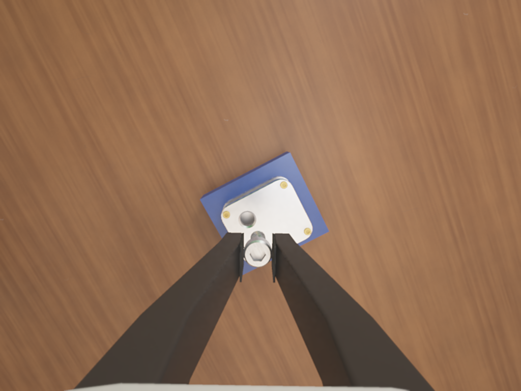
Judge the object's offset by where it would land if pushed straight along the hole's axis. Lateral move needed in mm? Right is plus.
-7 mm
